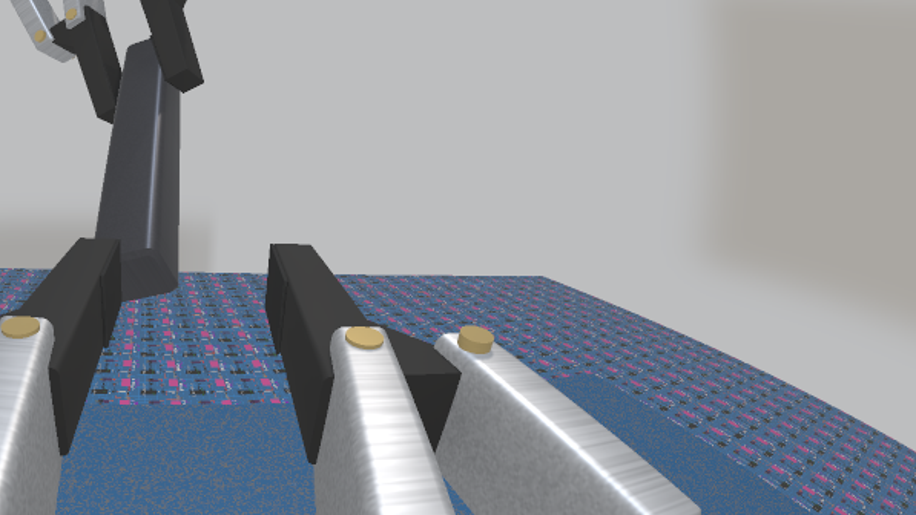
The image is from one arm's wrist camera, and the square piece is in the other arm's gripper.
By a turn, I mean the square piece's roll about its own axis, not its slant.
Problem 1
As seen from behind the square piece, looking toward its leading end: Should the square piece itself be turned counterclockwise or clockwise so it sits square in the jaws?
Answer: Clockwise
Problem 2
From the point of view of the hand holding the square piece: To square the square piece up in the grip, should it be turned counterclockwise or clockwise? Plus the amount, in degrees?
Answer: Clockwise, 12 degrees
